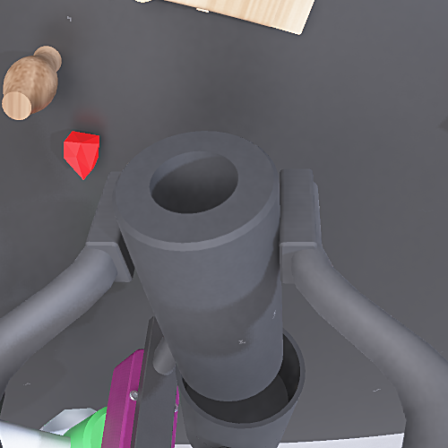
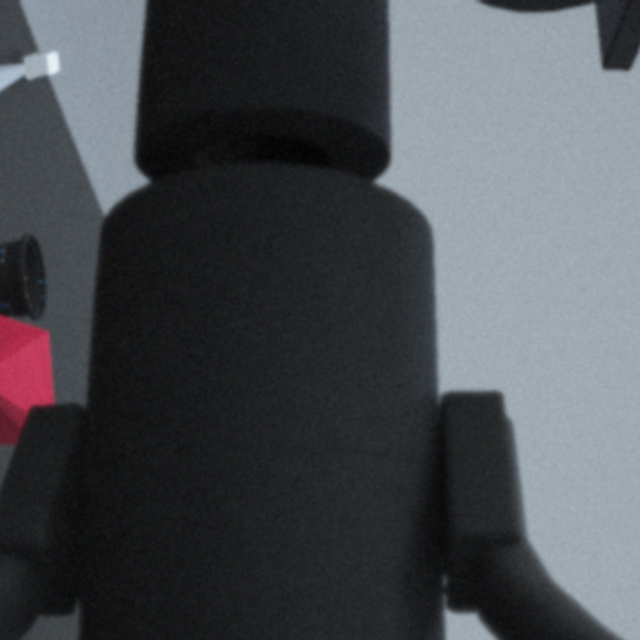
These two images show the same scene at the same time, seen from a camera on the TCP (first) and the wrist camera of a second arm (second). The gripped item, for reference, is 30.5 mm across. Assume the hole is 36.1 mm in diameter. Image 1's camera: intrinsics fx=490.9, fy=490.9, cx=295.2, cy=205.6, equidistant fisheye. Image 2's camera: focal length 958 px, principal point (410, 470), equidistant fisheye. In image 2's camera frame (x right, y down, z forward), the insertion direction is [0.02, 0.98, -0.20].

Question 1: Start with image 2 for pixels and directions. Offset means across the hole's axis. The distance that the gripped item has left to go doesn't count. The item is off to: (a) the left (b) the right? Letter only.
a
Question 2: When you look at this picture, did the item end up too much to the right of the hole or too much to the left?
left
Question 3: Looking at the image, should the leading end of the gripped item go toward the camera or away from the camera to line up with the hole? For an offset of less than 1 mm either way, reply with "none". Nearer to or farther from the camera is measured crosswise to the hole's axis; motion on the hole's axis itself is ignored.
Away
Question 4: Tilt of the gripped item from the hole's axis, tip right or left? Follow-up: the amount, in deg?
Right, 1.2°
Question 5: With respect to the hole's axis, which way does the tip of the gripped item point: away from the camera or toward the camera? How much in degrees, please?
Away, 7.6°
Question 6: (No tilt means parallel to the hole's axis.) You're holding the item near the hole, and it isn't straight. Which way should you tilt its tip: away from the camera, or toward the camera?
toward
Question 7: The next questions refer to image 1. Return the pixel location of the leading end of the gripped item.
(229, 351)
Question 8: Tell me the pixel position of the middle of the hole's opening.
(240, 367)
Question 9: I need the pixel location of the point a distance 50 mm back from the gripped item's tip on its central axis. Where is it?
(205, 240)
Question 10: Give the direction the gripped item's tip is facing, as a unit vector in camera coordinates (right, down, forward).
[-0.01, 0.69, 0.73]
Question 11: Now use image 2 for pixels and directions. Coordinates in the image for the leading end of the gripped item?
(262, 161)
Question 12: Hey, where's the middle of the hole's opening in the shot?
(266, 245)
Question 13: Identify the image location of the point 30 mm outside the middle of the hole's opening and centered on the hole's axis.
(275, 42)
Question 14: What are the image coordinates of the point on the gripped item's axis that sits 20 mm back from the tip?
(266, 18)
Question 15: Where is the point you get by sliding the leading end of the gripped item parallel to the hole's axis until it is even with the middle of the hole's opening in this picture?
(259, 231)
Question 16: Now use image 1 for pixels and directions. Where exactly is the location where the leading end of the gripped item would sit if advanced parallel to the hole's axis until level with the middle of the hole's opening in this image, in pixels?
(228, 365)
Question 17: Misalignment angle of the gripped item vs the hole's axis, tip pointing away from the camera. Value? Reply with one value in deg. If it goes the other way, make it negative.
+0.3
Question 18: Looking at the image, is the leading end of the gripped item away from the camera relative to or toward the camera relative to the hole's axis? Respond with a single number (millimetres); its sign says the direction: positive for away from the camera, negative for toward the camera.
+0.2
